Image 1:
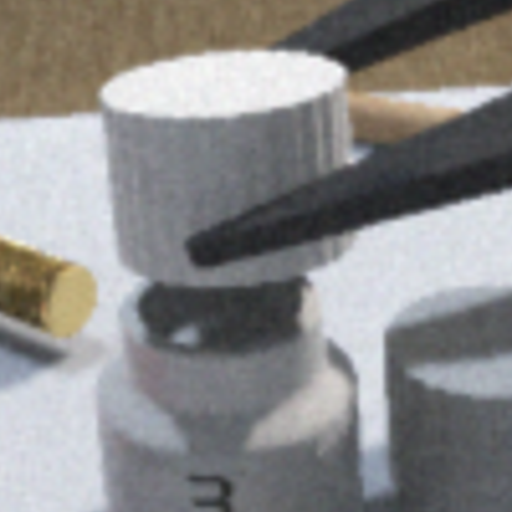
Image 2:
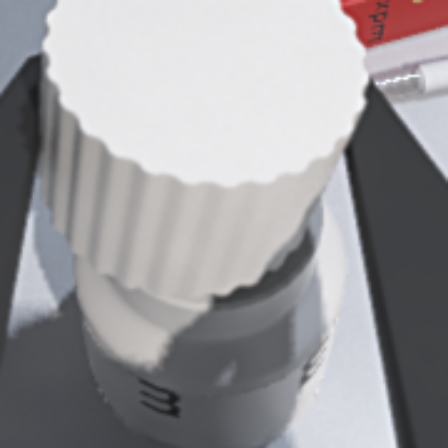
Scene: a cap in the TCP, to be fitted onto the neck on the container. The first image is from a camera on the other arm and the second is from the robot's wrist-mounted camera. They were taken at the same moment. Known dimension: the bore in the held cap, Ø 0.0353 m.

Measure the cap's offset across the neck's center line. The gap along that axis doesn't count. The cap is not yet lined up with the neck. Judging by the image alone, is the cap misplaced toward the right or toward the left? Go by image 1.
Toward the right

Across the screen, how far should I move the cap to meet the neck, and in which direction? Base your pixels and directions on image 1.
3.4 mm to the left

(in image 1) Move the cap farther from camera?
Yes

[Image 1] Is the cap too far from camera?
No

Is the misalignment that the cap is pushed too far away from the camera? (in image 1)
No

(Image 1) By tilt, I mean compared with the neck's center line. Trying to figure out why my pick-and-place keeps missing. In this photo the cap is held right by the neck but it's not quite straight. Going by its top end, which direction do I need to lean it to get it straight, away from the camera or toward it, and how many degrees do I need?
Toward the camera, 8°
